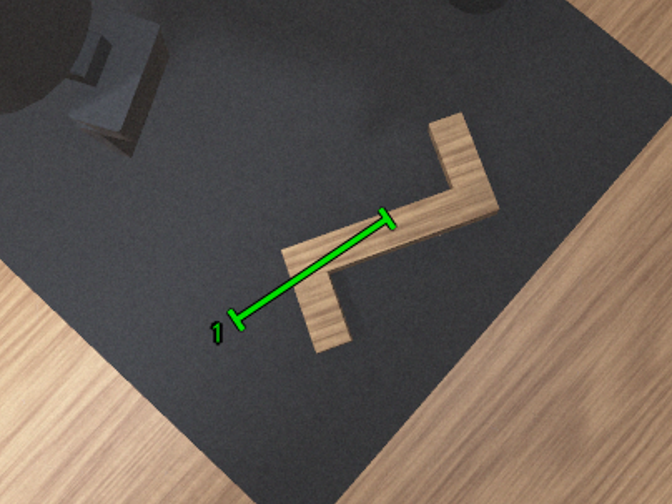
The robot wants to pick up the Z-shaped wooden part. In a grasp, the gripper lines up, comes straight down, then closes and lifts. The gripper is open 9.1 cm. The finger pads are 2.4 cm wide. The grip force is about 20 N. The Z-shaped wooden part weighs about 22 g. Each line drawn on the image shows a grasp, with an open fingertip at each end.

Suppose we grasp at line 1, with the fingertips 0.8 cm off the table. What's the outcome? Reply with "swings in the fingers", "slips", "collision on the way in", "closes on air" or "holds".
collision on the way in
